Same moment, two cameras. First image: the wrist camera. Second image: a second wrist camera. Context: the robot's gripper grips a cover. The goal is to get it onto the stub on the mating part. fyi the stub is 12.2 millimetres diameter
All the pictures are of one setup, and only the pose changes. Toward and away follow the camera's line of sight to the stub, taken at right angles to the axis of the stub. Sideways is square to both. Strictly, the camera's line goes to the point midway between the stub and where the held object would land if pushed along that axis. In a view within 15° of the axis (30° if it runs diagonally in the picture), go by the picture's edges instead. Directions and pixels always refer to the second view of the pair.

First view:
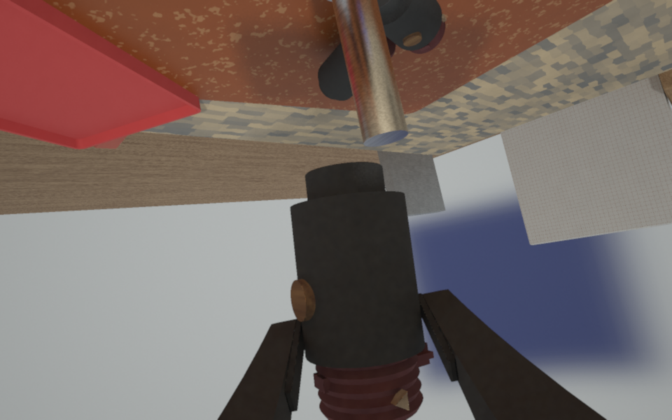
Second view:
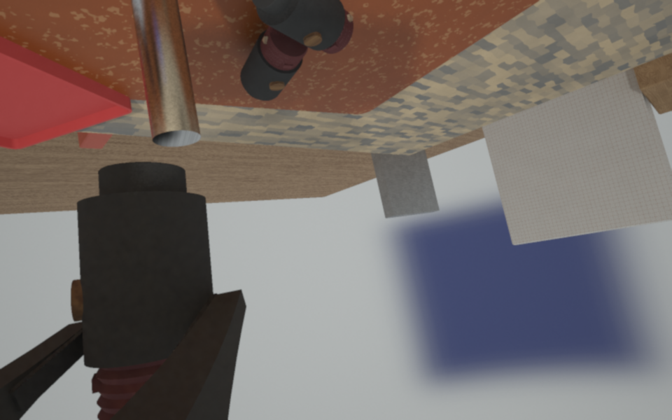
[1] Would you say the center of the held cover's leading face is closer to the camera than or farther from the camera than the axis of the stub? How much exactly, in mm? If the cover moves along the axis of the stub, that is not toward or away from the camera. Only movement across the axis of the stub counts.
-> 9.8 mm farther
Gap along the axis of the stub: 5.2 mm

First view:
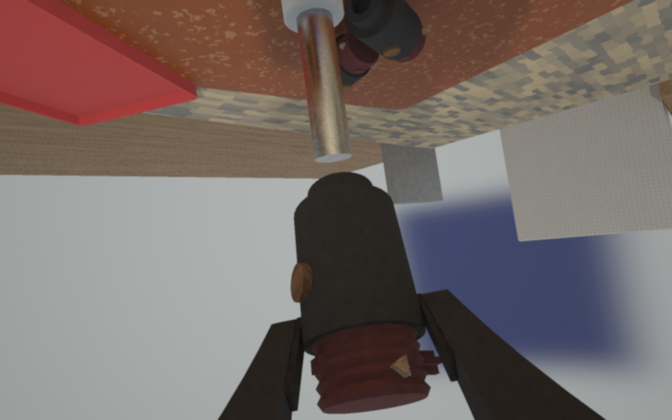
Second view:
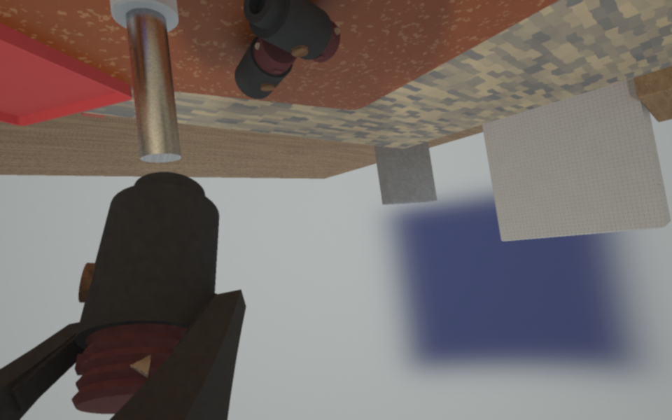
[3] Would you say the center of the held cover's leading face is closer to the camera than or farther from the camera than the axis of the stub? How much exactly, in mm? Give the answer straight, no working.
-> 2.1 mm farther
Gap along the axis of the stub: 11.2 mm

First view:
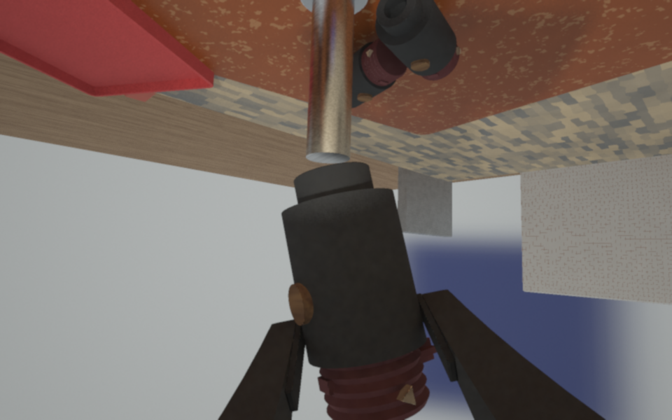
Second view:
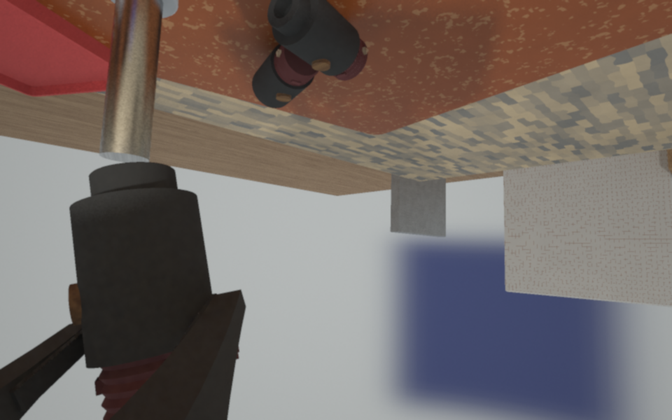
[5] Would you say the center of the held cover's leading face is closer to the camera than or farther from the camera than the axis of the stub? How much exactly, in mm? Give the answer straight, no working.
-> 2.6 mm farther
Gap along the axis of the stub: 3.7 mm
